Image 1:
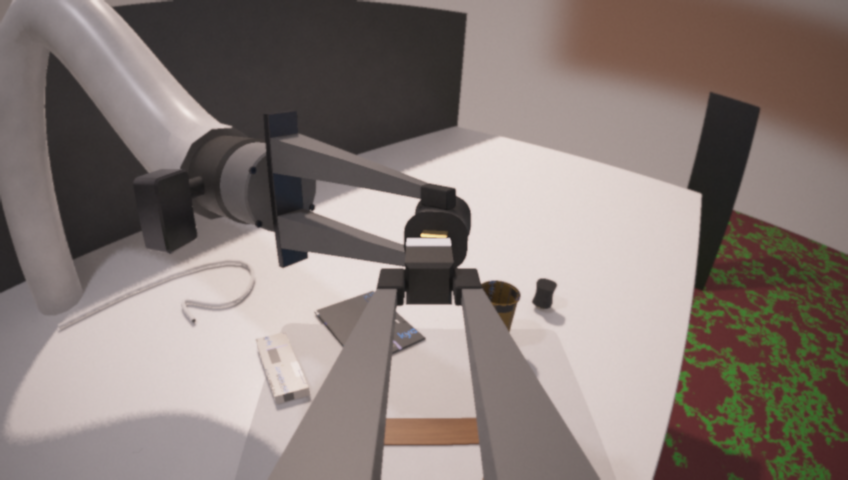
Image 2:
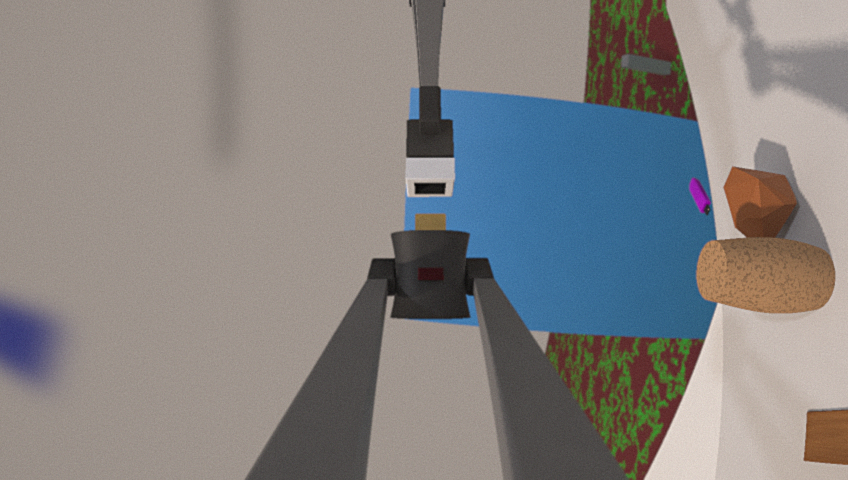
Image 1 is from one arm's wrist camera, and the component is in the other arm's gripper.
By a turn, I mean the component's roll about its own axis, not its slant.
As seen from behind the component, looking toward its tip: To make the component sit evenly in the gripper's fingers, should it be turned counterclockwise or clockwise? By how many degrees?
0°
